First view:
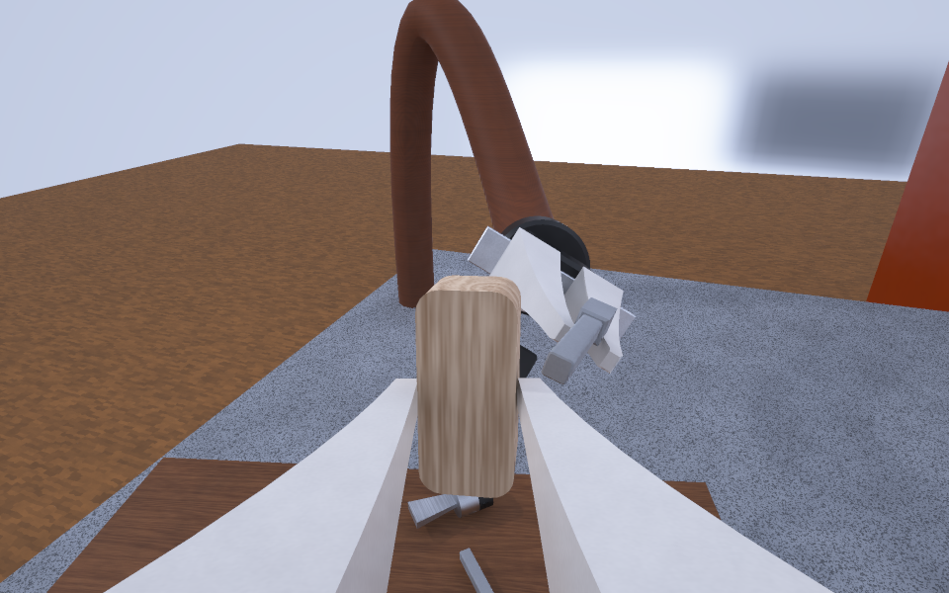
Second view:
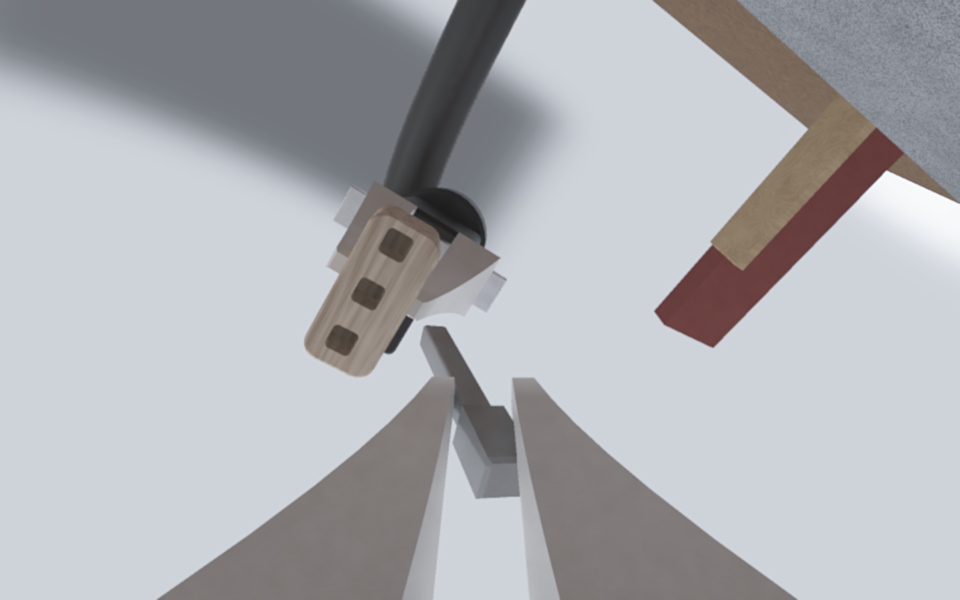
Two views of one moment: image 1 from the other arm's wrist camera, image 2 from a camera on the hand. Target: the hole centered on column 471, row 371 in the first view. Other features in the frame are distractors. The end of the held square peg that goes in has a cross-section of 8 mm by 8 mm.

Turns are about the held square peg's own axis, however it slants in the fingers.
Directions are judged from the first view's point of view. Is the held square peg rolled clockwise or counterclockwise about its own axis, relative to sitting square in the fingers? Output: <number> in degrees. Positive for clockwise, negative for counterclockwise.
-14
